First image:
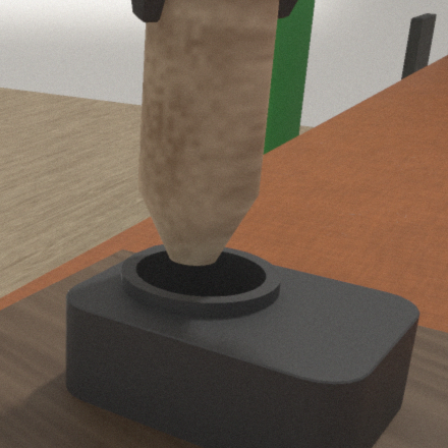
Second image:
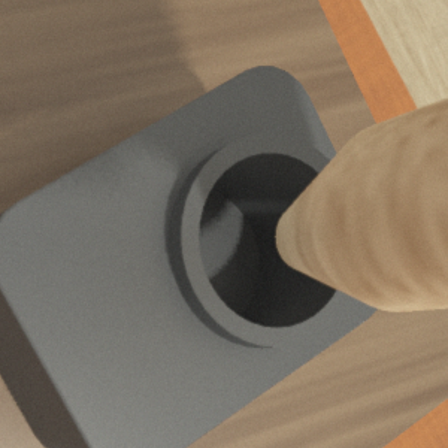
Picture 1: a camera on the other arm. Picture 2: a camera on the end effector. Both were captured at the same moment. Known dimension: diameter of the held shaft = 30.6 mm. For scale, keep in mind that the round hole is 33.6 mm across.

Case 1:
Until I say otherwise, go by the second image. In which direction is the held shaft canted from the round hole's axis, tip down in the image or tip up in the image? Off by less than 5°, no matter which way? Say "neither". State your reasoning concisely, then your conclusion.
Tip at (302,237)
20 mm back along its center line: (407,215)
If it were straight, that would be at (404,211)
The difference has a component of 4.2 px down in the image
At about 6.29 px/mm, that's 4.2 / 6.29 = 0.7 mm
Its tail end leans asin(0.7 / 20) = 2° that way, so its tip points up in the image
=> neither
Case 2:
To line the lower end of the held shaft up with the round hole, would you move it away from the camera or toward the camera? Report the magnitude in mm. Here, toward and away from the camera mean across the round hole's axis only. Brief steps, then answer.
The second image: tip at (302,237), round hole at (275,240)
The first image: tip at (192,257), round hole at (200,270)
Let g be the gap along the axis, d the offset away from the second image's camera, and s the offset downward in the second image
s ≈ 0.8 mm
In the second image it looks 4.3 mm out along the axis: 0.68 g + 0.73 d = 4.3
In the first image it looks 3.3 mm out along the axis: 0.93 g + 0.25 d + 0.27 s = 3.3
Solving: g = 2.3 mm, d = 3.7 mm
=> toward, 3.7 mm
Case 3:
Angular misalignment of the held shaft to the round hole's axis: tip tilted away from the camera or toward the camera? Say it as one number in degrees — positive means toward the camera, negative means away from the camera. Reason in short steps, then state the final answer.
Tip at (302,237)
20 mm back along its center line: (407,215)
If it were straight, that would be at (404,211)
The difference has a component of 2.6 px away from the camera
At about 5.08 px/mm, that's 2.6 / 5.08 = 0.5 mm
Its tail end leans asin(0.5 / 20) = 1° that way, so its tip points toward the camera
=> 1
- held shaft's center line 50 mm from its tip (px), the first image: (207,60)
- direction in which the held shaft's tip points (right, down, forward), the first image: [-0.02, 0.93, 0.37]
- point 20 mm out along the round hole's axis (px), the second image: (371,215)
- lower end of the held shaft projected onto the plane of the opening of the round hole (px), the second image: (292,240)
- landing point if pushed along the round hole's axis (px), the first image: (192,266)
